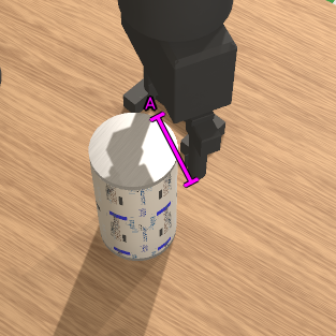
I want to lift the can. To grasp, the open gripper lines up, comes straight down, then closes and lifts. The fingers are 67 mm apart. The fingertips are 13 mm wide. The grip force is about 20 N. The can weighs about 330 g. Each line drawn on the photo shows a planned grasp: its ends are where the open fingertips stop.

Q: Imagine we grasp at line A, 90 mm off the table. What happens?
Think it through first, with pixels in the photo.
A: Open fingertips: (157, 116) and (191, 182)
Way in: clear.
The fingers overlap it by 32 mm from their tips.
They meet a corner or a slope.
That's too steep for friction to hold.
Answer: It slips out as the fingers close.
